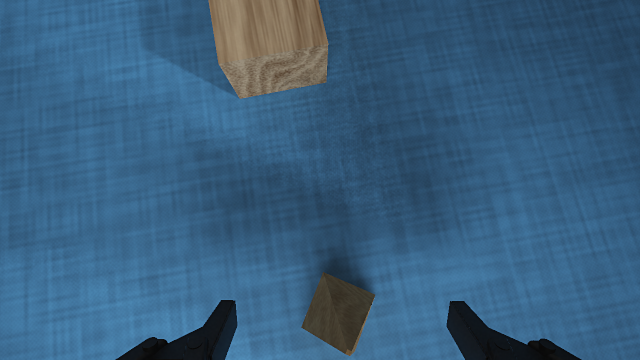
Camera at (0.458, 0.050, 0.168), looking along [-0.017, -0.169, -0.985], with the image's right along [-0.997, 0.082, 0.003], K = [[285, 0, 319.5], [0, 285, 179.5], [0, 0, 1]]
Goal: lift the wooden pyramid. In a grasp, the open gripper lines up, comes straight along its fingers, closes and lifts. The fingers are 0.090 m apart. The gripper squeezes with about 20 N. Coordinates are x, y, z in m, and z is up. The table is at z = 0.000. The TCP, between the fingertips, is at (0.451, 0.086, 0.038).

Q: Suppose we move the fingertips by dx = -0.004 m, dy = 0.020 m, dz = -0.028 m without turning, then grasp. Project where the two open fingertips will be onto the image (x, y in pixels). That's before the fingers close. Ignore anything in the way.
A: (260, 337) and (436, 338)

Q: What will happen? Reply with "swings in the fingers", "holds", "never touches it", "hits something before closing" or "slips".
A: holds

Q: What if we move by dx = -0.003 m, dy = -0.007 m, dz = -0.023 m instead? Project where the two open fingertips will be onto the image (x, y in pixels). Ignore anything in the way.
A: (255, 284) and (431, 285)
